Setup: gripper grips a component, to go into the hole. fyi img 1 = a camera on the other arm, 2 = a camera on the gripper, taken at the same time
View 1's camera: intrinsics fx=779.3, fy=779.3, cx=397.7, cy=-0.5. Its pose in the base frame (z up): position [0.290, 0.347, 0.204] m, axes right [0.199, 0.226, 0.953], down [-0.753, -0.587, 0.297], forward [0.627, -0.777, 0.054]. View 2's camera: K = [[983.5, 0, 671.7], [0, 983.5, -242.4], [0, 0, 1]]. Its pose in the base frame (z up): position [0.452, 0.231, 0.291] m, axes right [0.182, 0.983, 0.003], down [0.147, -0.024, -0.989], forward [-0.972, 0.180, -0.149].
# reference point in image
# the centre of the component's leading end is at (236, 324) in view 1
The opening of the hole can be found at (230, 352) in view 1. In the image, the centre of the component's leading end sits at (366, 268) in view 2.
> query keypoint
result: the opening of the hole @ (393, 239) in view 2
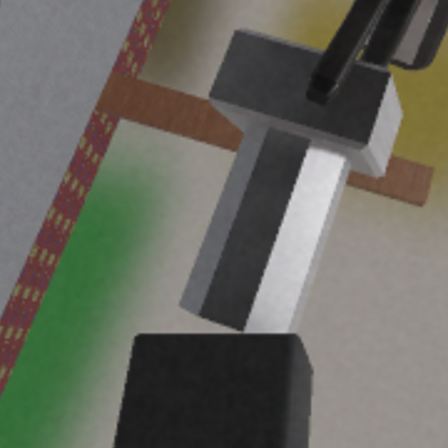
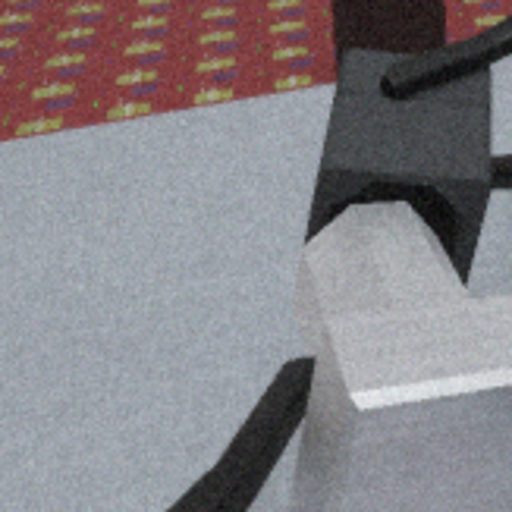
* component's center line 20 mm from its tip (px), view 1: (279, 203)
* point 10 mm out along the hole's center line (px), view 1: (238, 286)
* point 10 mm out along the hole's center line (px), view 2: (387, 299)
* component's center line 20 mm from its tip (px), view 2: (403, 359)
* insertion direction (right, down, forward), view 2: [-0.18, -0.35, 0.92]
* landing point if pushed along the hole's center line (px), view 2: (370, 239)
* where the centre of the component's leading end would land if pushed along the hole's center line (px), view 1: (232, 357)

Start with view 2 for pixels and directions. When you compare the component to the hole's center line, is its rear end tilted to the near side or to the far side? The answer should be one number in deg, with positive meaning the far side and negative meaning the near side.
-17

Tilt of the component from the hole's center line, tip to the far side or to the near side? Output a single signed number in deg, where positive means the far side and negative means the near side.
17

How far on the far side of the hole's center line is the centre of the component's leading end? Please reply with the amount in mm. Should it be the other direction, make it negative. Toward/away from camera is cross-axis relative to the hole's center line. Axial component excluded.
-0.1

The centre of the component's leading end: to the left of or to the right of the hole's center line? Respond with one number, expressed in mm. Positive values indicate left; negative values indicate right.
3.2

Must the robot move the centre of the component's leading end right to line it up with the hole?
yes

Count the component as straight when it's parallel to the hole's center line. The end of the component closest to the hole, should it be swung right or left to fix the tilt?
It should be swung right.

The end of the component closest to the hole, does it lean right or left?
It leans left.
